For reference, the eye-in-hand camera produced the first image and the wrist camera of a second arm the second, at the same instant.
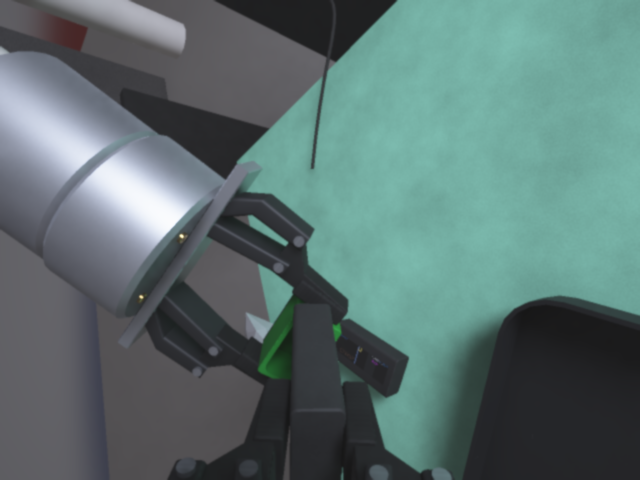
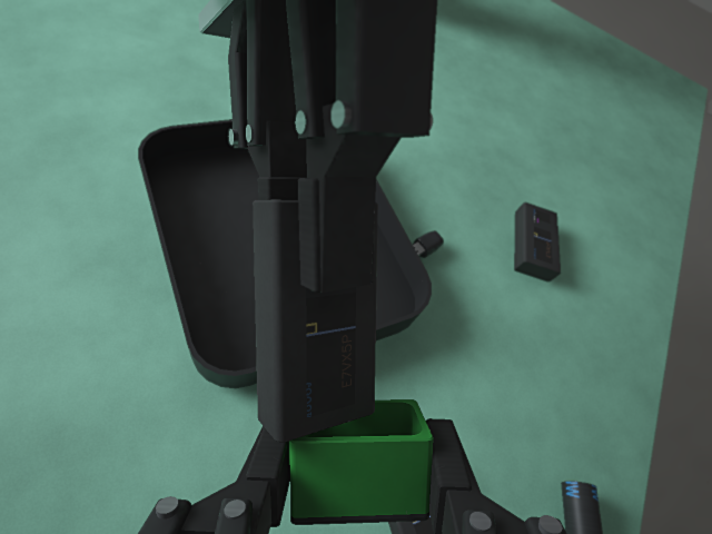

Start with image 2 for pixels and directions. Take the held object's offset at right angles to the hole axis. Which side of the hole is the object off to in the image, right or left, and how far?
Left, 11.9 mm

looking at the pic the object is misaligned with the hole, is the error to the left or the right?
to the left

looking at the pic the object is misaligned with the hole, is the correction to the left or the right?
to the right

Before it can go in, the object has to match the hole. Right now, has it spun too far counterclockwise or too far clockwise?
counterclockwise

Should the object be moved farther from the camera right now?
Yes

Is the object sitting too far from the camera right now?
No

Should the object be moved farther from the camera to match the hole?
Yes
